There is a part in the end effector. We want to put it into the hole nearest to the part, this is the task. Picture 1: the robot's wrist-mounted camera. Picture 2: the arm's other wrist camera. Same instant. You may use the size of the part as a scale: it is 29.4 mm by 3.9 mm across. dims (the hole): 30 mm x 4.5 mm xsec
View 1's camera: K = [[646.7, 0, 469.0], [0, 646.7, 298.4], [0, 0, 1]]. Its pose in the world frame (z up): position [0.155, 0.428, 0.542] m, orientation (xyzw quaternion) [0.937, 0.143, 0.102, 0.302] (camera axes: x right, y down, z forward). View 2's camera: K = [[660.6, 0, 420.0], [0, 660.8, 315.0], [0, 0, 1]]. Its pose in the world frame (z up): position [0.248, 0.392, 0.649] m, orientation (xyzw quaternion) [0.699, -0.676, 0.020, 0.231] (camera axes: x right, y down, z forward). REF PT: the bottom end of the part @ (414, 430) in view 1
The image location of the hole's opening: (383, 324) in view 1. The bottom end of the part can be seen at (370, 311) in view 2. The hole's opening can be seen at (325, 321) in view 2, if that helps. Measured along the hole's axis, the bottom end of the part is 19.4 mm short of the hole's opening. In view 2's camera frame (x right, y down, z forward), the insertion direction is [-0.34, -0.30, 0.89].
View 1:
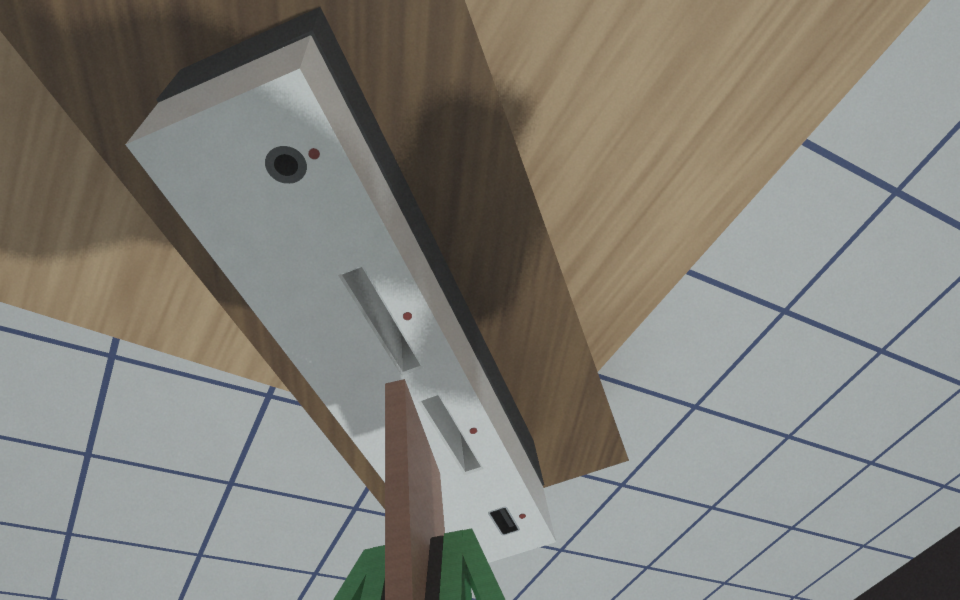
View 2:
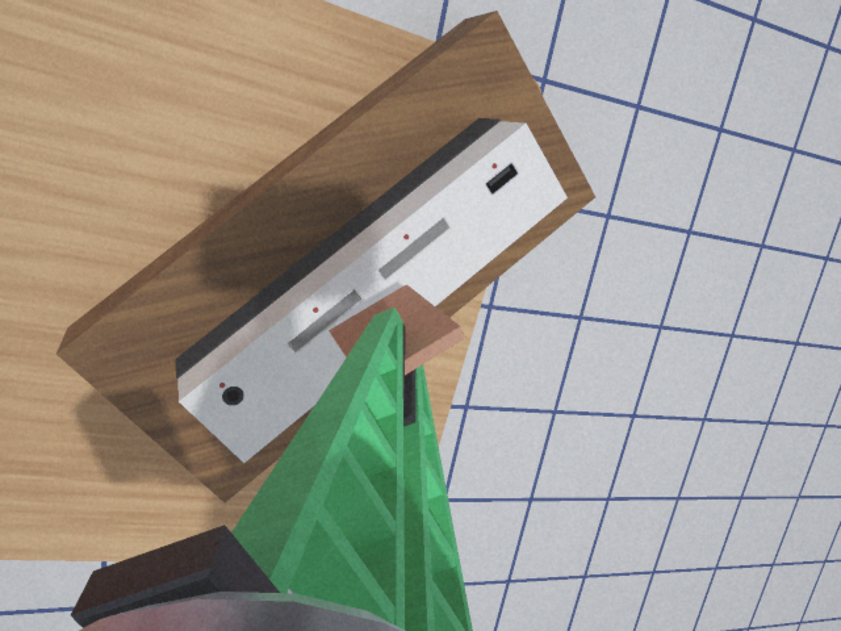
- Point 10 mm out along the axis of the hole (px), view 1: (383, 355)
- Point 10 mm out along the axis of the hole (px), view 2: (331, 330)
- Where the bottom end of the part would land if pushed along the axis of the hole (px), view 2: (355, 295)
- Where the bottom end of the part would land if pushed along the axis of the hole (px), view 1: (411, 366)
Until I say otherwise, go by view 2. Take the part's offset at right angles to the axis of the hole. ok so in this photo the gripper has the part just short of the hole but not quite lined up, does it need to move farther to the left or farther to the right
farther to the left
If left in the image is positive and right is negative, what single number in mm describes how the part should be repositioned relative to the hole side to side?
+11.1 mm
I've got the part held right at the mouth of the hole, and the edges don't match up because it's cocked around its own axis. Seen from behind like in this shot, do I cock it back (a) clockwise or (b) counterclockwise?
b
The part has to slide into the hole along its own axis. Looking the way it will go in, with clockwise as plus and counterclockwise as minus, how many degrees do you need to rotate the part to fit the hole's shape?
-9°
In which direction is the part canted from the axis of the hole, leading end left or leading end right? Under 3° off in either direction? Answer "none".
none
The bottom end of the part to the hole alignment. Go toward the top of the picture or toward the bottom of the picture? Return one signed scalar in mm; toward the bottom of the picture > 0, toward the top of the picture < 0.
8.2
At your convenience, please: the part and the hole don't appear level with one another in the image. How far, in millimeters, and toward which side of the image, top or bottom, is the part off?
Toward the top, 8.2 mm
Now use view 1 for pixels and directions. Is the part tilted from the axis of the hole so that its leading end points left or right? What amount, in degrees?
0°
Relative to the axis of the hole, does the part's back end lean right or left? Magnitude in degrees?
0°
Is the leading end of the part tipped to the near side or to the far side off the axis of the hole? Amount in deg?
0°
